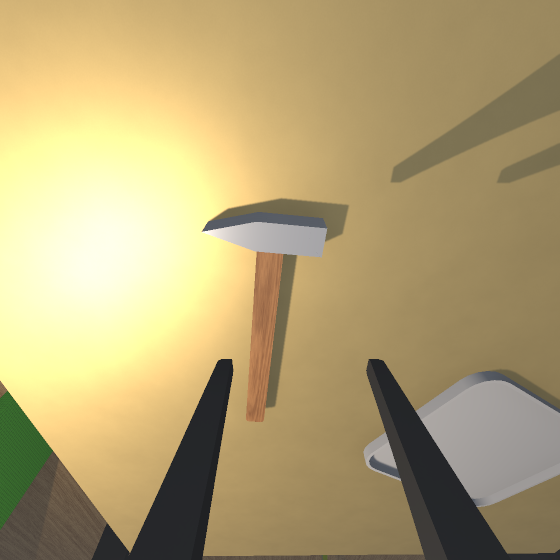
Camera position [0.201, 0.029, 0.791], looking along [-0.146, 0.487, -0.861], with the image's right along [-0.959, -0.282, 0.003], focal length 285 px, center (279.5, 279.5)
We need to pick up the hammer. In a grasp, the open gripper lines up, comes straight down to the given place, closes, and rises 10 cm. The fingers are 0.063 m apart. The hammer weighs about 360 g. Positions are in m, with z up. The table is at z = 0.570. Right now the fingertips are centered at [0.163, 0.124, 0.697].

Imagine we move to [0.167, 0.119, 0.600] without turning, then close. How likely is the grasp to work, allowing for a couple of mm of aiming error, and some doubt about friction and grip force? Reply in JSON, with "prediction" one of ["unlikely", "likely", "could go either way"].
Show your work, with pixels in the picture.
Open fingertips: [246, 260] and [330, 260]
Their height above the table: 0.030 m
Way in: clear.
Between the pads: nothing. They close 0.006 m short of it.
Answer: {"prediction": "unlikely"}
